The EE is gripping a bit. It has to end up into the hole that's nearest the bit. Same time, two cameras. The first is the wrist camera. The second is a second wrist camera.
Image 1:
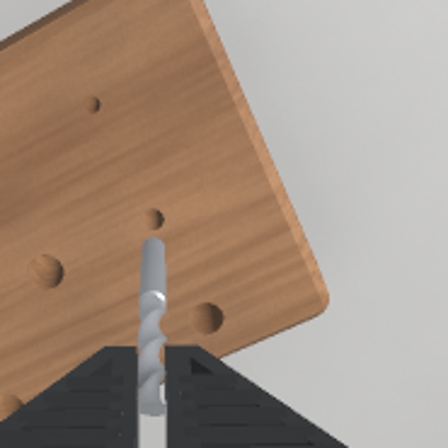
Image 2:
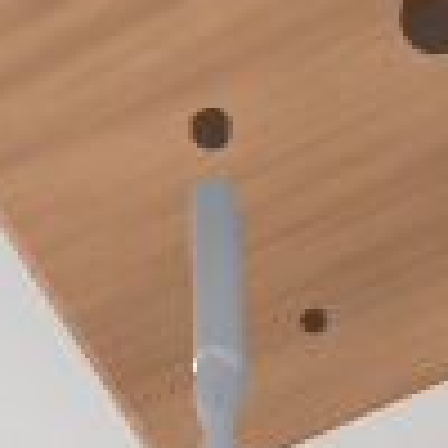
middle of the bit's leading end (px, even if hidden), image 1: [153, 248]
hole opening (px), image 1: [152, 219]
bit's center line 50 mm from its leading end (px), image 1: [152, 360]
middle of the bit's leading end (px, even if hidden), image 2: [212, 192]
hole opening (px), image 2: [211, 128]
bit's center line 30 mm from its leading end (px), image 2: [219, 377]
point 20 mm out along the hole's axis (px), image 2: [213, 216]
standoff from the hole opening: 15 mm
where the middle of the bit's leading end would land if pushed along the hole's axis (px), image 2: [211, 128]
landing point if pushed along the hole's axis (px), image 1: [152, 219]

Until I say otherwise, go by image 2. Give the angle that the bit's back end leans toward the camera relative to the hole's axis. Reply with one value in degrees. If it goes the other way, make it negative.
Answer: -5

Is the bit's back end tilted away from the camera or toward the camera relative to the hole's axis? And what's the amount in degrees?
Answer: away, 5 degrees

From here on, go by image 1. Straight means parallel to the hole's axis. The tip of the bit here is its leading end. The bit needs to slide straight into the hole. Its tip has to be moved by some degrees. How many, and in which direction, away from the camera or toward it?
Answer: 5 degrees, toward the camera.

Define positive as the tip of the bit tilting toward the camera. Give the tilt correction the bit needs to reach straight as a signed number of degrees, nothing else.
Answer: 5

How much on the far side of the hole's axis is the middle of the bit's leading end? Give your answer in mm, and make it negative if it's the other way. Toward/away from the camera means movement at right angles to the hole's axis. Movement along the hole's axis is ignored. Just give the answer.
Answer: 0
